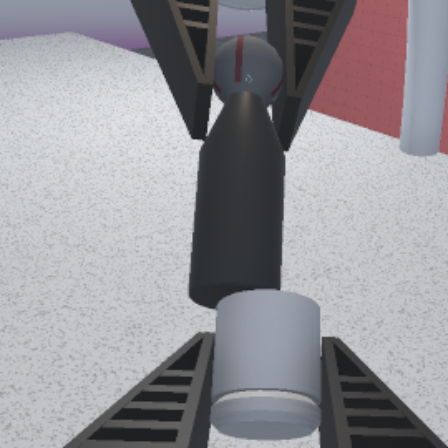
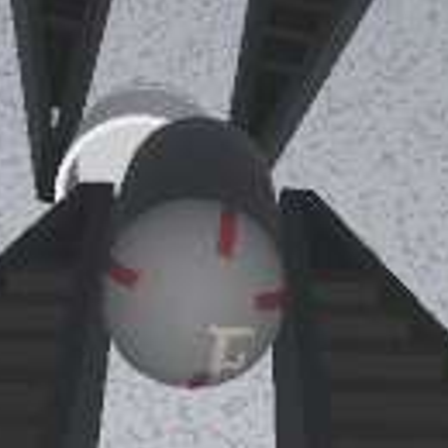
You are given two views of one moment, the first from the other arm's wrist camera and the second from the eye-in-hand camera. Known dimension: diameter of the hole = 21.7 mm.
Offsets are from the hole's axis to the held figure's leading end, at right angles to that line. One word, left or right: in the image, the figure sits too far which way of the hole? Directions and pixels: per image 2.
right

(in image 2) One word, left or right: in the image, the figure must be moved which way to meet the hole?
left

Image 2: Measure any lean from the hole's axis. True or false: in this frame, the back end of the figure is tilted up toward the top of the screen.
True

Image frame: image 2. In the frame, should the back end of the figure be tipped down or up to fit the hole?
down
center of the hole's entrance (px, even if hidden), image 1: (268, 310)
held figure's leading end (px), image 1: (234, 299)
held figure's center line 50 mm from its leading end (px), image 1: (245, 110)
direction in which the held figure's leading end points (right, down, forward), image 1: [-0.03, 0.95, -0.31]
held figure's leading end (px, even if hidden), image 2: (198, 188)
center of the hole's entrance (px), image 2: (139, 197)
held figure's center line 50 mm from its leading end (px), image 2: (194, 269)
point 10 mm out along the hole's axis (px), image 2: (135, 216)
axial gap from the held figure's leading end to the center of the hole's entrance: 1.1 mm
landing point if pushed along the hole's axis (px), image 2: (198, 186)
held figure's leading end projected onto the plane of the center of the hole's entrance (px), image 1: (234, 303)
